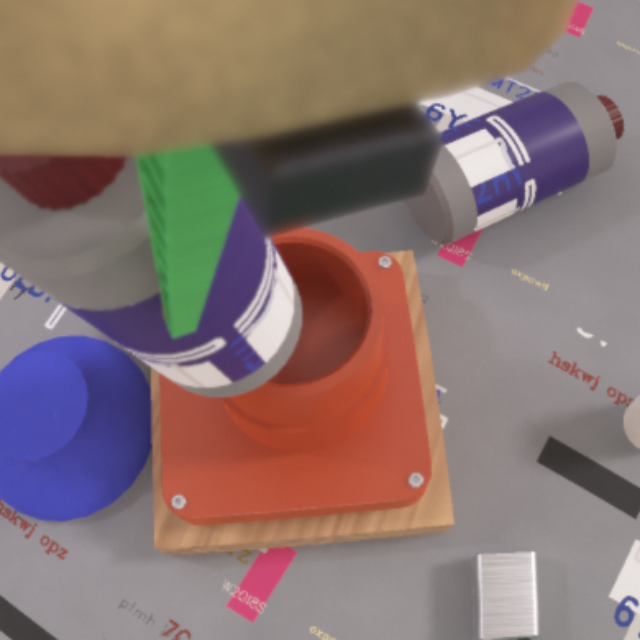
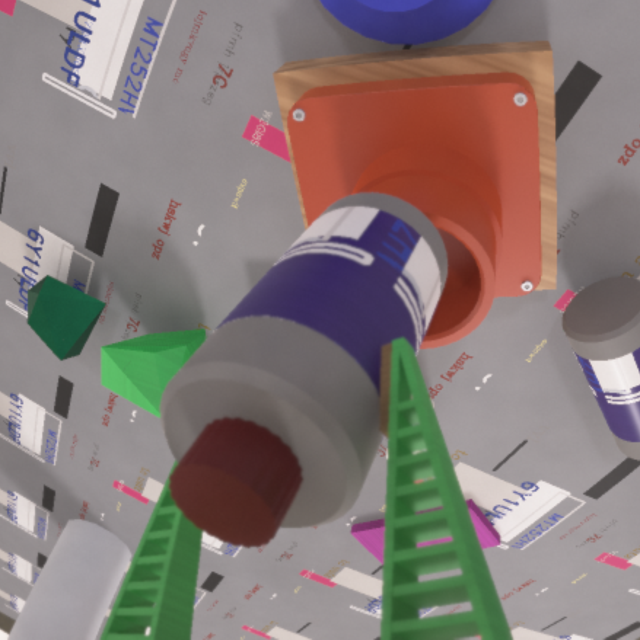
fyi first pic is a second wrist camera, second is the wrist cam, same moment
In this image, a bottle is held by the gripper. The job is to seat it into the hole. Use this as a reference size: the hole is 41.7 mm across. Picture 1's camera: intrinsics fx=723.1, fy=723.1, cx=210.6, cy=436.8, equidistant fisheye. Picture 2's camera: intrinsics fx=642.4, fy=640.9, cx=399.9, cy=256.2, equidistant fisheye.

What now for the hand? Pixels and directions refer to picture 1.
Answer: Swing the bottle's tail end 7 degrees to the right and 4 degrees further from the camera, pivoting on its leading end. Move the bottle 0.0161 m to the right and 0.0028 m further from the camera. Then slide it straight in.
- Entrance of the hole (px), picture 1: (287, 307)
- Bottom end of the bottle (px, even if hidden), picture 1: (225, 322)
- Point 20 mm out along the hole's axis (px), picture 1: (278, 270)
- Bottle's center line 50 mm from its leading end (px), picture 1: (151, 239)
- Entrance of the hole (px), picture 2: (410, 284)
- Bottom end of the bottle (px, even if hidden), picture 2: (379, 256)
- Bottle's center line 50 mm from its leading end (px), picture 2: (314, 358)
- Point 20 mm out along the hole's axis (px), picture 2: (401, 325)
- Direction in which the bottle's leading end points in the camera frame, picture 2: [0.24, -0.43, 0.87]
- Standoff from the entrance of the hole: 0.0083 m
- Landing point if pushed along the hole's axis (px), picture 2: (383, 241)
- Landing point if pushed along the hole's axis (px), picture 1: (231, 336)
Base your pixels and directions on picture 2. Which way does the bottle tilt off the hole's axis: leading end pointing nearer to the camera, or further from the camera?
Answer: Further
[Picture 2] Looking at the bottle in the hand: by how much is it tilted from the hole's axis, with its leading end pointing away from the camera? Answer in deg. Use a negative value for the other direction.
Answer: 4
